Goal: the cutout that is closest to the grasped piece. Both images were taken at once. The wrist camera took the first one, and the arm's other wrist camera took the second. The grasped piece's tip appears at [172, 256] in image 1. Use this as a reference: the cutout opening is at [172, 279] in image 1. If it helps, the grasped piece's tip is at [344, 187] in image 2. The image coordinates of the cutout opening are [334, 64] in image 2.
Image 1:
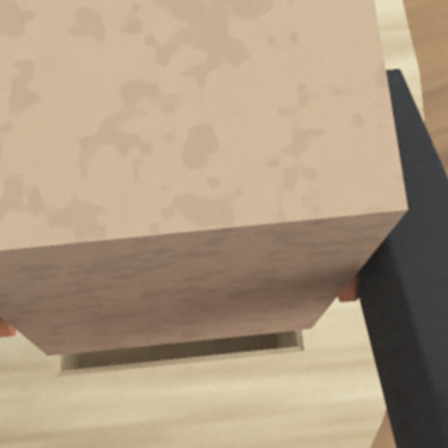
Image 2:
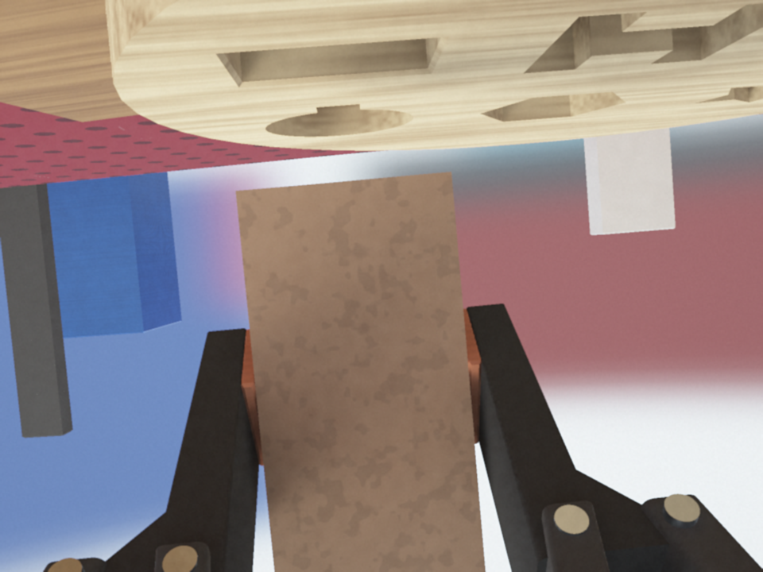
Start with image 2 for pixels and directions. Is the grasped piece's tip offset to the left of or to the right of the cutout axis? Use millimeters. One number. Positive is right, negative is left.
-0.1

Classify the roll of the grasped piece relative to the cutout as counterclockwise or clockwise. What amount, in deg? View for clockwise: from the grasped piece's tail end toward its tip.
0 deg

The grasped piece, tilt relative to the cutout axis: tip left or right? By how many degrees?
left, 1 deg
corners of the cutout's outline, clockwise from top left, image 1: [50, 215], [279, 193], [298, 346], [60, 370]
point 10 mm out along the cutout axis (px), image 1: [172, 269]
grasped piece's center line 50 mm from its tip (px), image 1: [164, 176]
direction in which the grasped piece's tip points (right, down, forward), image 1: [0.00, 0.33, 0.94]
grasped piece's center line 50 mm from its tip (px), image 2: [369, 447]
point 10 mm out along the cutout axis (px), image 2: [339, 118]
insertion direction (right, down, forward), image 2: [-0.08, -1.00, -0.05]
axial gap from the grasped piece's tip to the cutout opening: 22.8 mm
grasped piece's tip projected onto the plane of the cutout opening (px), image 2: [334, 64]
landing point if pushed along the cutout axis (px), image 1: [173, 280]
